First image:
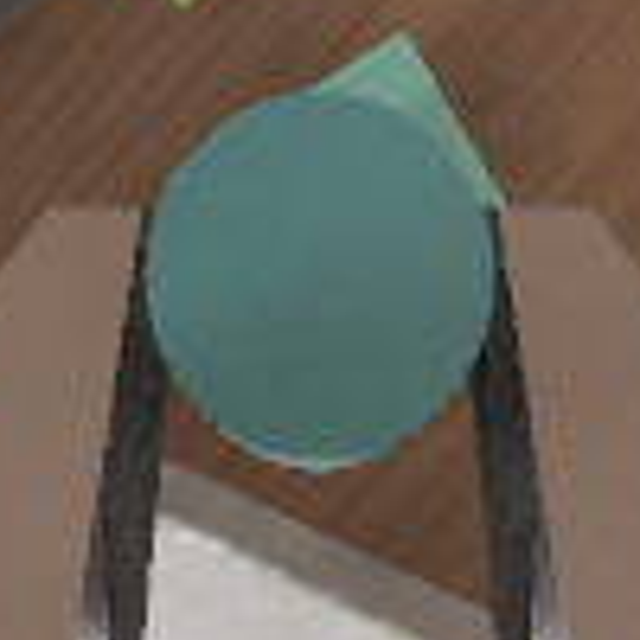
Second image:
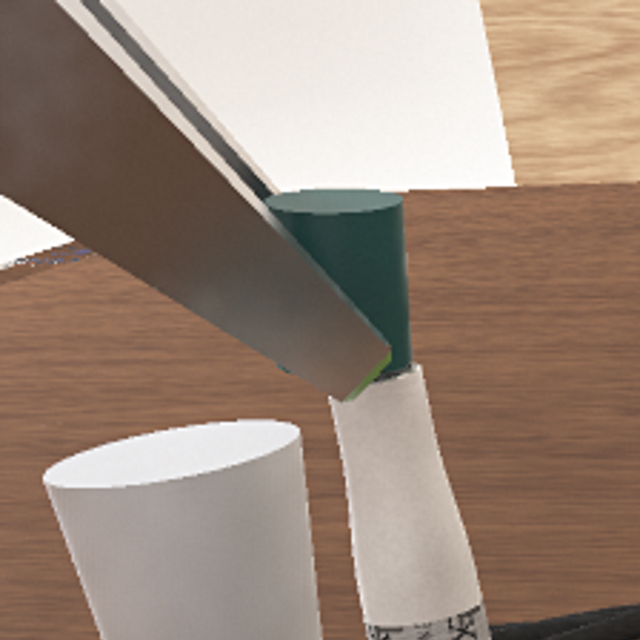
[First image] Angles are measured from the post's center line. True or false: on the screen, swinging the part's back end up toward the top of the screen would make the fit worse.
True

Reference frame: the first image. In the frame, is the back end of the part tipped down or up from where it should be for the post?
up

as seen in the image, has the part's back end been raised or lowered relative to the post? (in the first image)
it's been raised.

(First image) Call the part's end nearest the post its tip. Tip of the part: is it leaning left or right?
Left.

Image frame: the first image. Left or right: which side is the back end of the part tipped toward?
Right

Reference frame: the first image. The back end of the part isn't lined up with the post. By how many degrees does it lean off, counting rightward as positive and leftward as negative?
+3°

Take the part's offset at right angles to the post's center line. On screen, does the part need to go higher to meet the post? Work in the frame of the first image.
Yes

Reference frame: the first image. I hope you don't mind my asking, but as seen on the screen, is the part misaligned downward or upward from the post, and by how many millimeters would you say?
Downward, 3.5 mm
